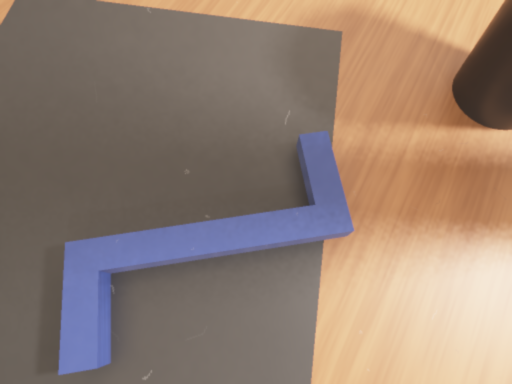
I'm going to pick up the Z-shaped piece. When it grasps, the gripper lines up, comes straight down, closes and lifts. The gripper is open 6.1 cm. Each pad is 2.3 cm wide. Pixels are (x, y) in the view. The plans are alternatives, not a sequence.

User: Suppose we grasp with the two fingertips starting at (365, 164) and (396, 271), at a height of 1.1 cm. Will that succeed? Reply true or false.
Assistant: false

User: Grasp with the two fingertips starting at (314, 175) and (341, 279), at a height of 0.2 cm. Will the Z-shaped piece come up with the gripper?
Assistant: No

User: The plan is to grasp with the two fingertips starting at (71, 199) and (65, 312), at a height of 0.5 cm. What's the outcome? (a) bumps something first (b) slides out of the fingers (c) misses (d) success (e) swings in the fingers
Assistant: a

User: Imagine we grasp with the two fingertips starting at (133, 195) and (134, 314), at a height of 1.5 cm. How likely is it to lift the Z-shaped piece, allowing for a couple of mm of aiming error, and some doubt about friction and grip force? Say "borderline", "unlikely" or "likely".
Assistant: borderline
